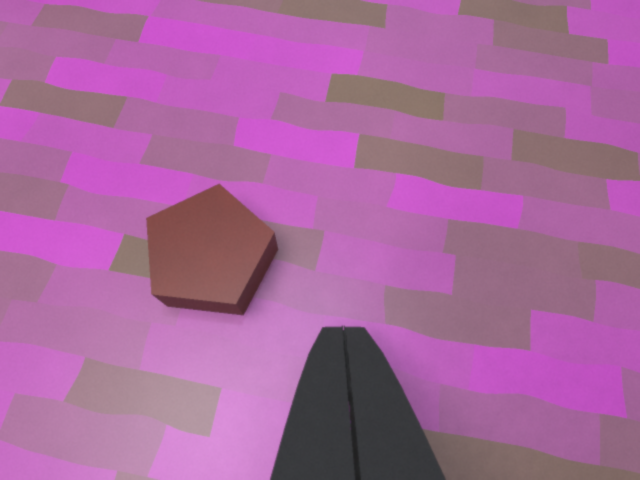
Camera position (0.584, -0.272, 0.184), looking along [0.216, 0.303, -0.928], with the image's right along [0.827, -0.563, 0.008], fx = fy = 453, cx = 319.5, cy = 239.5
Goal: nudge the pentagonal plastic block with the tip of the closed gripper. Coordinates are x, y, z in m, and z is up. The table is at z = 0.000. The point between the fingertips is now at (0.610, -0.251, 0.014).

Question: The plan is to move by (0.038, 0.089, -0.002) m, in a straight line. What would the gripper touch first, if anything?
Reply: Nothing

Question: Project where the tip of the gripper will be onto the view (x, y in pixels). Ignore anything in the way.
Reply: (298, 122)

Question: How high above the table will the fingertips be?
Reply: 0.012 m
